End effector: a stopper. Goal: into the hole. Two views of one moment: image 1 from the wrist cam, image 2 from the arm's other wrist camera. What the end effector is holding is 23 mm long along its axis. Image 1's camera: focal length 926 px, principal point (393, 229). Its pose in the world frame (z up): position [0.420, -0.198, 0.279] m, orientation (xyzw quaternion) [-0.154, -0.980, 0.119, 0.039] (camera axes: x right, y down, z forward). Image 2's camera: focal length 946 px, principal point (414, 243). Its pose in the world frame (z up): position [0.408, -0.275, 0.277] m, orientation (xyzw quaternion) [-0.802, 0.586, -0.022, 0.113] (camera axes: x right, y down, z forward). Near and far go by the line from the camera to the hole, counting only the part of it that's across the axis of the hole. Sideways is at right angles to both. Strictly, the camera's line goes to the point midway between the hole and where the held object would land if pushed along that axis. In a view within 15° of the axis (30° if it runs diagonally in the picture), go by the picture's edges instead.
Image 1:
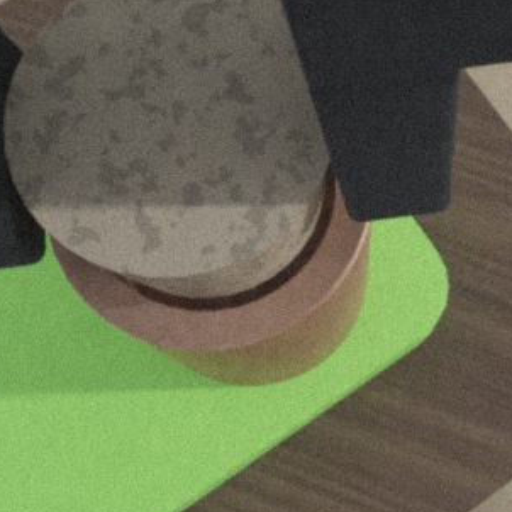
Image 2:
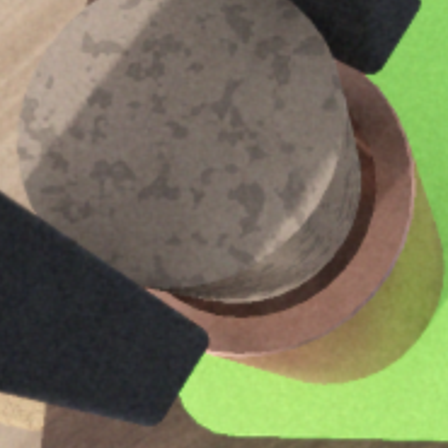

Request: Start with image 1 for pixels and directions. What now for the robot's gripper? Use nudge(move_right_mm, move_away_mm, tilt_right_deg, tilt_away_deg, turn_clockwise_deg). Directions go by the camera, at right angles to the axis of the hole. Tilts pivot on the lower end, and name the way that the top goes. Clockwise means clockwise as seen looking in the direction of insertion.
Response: nudge(0.1, 0.1, 0, 0, 0)
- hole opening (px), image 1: (209, 186)
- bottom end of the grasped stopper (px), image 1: (207, 183)
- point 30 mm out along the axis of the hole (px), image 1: (160, 93)
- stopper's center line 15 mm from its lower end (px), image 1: (186, 142)
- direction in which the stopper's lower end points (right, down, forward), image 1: [-0.04, 0.24, 0.97]
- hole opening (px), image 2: (248, 190)
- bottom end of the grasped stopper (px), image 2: (243, 185)
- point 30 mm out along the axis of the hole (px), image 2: (161, 104)
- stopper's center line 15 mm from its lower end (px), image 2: (204, 148)
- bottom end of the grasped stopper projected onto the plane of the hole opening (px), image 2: (247, 189)
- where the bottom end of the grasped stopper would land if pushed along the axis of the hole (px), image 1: (209, 187)
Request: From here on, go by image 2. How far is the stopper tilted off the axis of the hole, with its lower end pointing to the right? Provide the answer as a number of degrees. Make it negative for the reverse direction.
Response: 0
